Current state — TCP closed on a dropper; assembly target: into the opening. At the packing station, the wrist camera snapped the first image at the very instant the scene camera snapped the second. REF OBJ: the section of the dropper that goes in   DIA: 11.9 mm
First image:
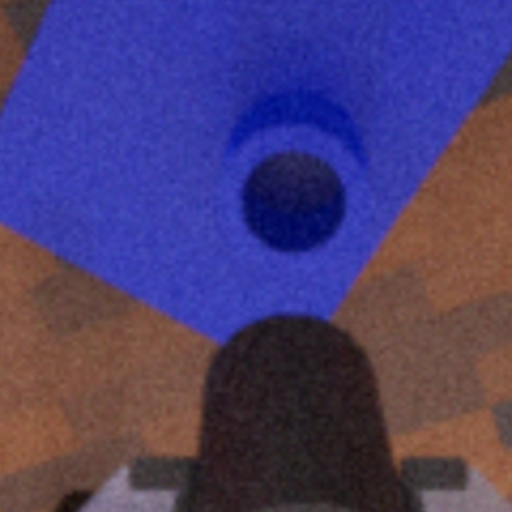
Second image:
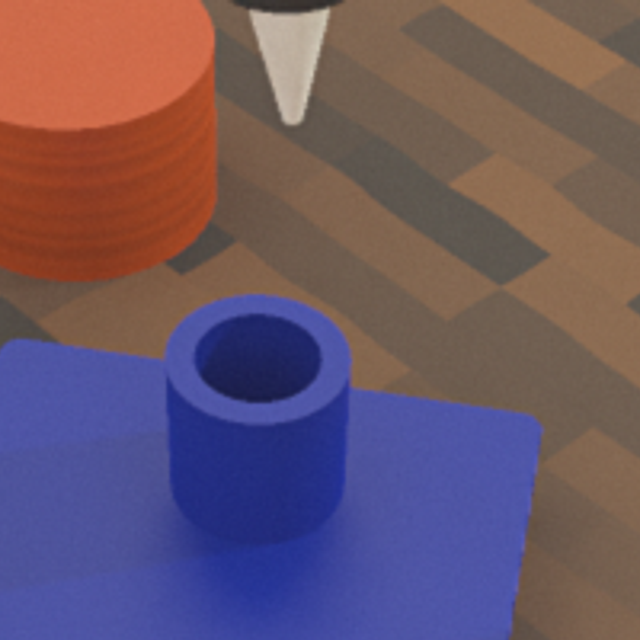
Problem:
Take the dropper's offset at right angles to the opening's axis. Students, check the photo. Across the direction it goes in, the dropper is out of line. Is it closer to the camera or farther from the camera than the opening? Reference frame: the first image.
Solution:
Farther
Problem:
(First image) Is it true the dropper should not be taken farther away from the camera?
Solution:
Yes
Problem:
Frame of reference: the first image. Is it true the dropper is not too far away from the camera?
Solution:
No
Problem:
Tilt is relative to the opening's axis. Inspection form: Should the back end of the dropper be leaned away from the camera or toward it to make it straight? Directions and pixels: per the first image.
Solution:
The back end should be leaned 1.6° away from the camera.
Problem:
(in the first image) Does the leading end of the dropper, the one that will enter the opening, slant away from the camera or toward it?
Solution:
away
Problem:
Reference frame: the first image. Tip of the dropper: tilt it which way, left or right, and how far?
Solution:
2.9° to the right
